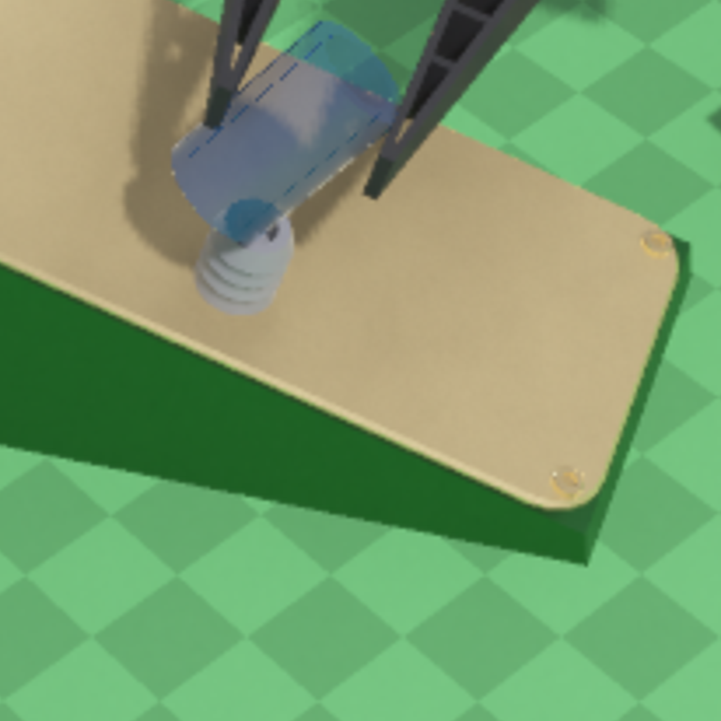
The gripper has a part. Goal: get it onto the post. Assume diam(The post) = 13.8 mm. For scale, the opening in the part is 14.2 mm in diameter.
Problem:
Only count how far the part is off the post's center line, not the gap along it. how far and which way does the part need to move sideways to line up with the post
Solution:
8.0 mm right
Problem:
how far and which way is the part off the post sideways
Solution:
8.0 mm left
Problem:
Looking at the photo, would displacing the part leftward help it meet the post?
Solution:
No
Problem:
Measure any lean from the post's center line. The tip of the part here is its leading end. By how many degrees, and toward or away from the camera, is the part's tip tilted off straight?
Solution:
21 degrees, toward the camera.
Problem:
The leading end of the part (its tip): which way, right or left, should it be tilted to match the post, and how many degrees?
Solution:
Right, 25°
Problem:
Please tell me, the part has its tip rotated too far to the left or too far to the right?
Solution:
Too far to the left.
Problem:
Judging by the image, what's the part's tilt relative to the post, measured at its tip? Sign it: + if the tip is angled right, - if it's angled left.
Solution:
-25°
